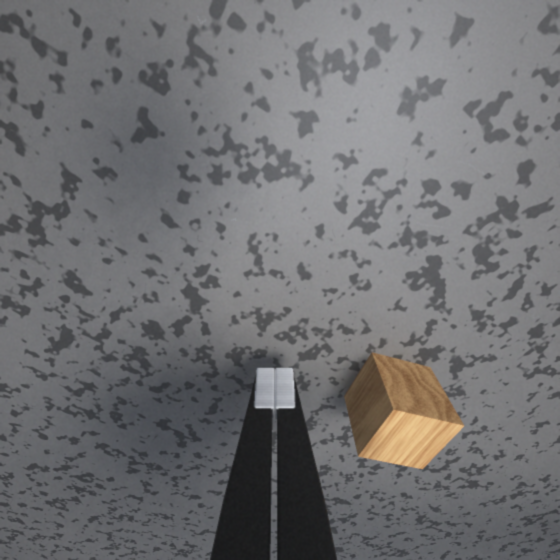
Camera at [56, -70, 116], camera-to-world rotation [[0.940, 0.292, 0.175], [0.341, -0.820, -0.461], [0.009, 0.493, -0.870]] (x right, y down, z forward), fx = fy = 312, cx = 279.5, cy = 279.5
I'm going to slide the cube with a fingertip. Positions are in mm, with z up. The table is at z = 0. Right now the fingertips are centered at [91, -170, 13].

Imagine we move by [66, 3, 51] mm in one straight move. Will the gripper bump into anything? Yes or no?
No
